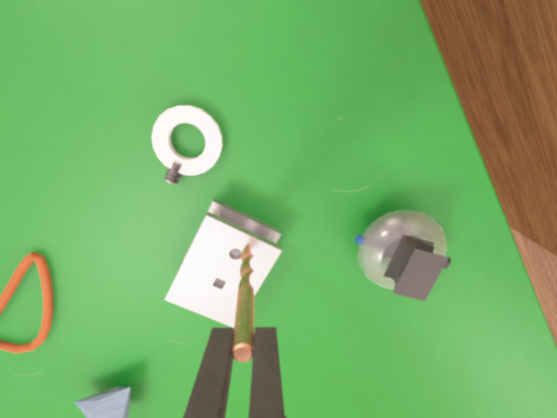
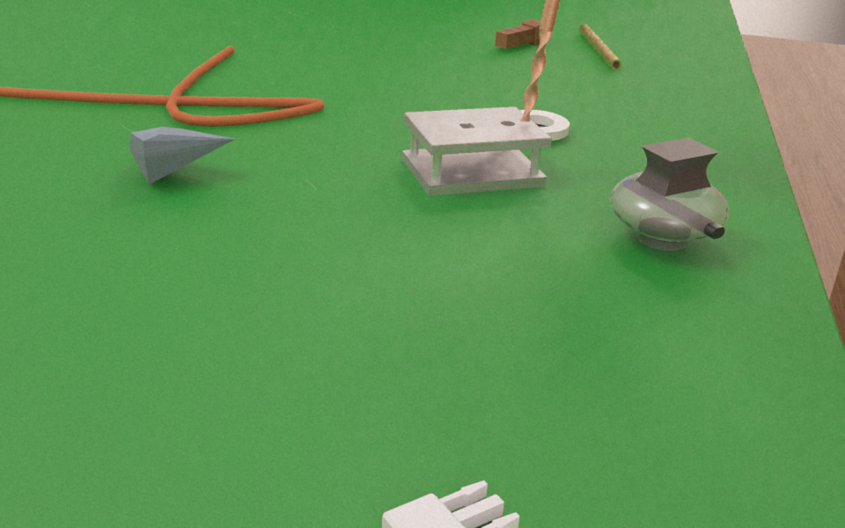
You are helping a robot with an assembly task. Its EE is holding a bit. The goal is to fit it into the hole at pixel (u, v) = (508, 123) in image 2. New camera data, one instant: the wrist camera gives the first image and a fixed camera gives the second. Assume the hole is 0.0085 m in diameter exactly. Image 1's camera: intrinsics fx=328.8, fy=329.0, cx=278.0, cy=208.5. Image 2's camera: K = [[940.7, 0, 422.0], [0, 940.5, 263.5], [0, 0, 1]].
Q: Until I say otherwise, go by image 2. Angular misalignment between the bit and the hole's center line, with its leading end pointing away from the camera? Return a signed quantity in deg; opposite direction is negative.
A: -3

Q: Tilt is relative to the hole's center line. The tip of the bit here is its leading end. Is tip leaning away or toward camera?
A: toward

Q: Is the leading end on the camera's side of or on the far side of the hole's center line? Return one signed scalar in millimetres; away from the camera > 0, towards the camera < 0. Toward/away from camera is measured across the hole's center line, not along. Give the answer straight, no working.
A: -1.0

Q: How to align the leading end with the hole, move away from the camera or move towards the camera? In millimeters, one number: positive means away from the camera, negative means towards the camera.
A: 1.0

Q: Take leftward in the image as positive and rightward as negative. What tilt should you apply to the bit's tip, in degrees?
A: -6°

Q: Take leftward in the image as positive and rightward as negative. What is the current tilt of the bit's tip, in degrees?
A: 6°
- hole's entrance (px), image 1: (235, 254)
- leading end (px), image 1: (247, 249)
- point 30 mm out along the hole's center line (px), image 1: (229, 281)
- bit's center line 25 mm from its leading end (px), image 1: (247, 267)
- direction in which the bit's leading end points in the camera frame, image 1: [-0.07, -0.27, 0.96]
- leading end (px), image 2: (525, 120)
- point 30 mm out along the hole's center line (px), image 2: (513, 71)
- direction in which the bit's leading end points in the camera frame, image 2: [-0.17, 0.89, 0.43]
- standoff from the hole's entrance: 2.8 mm
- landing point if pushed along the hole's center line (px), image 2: (524, 125)
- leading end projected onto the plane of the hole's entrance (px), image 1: (248, 247)

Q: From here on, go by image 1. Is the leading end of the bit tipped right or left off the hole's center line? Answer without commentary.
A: left

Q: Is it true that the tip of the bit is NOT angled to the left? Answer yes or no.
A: no
